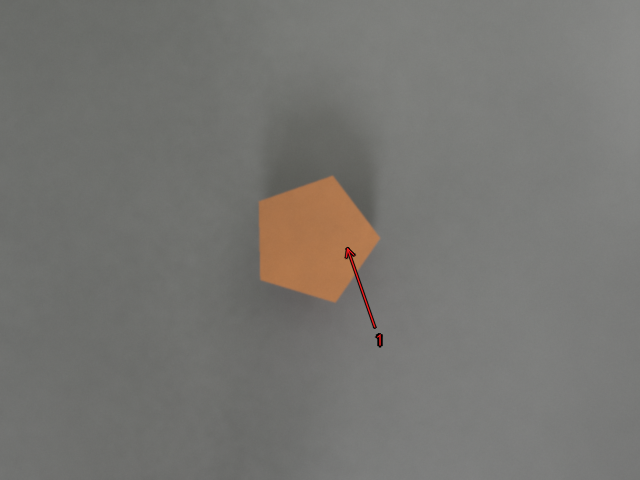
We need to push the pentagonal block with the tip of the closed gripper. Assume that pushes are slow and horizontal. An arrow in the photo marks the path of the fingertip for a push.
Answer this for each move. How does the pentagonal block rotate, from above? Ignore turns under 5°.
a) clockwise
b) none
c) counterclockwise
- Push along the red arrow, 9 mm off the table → c
